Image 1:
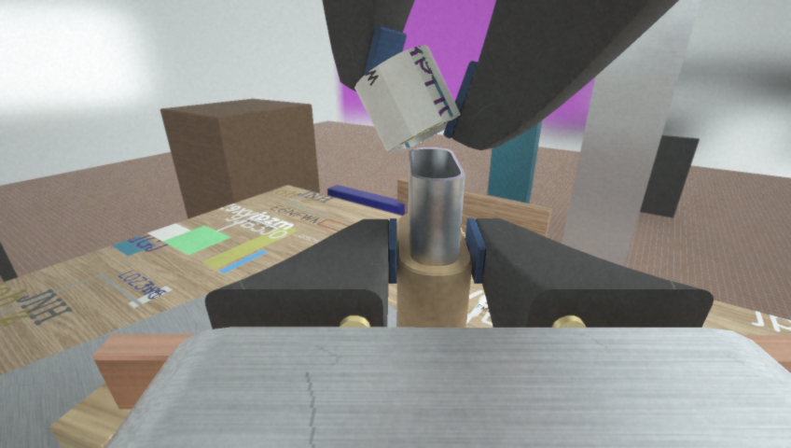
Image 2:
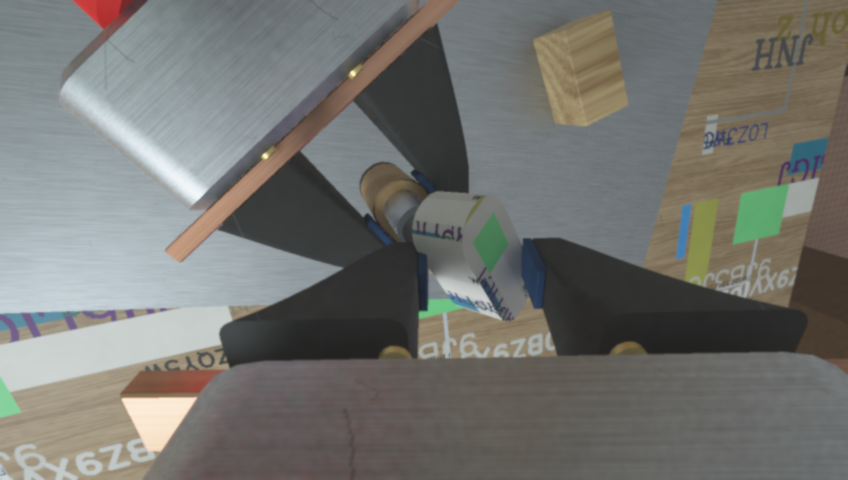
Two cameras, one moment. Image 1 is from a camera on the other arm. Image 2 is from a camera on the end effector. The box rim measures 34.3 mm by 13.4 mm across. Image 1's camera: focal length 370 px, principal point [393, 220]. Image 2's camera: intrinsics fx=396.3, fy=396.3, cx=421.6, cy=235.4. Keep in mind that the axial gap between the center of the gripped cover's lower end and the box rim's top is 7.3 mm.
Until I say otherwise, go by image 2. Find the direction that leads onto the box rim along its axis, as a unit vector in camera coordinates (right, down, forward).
[-0.25, -0.31, 0.92]

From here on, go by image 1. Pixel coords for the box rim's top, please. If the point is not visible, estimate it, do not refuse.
[434, 161]

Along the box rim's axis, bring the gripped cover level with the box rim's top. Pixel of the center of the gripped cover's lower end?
[426, 162]

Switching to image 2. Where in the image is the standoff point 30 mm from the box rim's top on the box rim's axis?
[478, 293]

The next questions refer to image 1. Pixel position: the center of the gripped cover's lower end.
[427, 135]

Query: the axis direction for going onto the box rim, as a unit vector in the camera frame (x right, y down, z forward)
[0.01, 0.91, 0.41]

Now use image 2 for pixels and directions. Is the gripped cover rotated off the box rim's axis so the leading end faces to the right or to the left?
Left

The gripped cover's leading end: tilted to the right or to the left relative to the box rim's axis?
Left

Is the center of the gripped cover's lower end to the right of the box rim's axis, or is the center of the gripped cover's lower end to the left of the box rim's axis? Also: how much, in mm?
1.1 mm right

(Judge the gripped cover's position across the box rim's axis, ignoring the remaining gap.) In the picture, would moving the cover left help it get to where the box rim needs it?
Yes

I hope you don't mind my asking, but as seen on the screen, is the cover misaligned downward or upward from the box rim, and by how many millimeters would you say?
Upward, 2.1 mm

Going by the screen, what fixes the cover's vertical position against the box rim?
Bring it lower

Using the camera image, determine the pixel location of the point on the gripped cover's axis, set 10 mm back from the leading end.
[480, 257]

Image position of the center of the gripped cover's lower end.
[452, 252]

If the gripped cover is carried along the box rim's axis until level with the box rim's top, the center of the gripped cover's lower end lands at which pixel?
[444, 244]

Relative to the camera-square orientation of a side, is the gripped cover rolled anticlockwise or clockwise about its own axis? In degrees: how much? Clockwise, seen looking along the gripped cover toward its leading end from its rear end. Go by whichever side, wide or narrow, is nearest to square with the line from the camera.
34° clockwise

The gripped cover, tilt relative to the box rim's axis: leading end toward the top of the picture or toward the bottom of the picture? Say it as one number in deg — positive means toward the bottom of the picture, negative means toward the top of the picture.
6

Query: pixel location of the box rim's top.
[441, 250]

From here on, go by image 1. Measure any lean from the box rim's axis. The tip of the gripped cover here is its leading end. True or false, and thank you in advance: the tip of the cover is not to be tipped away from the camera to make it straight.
False

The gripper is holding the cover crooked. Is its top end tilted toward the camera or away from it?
away
